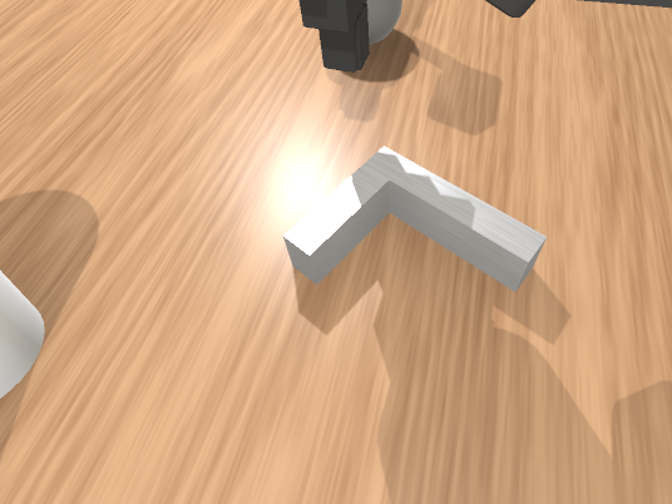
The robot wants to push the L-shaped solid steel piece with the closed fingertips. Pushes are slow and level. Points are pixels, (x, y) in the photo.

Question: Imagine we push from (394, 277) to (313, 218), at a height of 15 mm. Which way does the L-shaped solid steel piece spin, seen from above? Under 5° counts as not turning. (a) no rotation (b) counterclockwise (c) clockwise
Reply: c
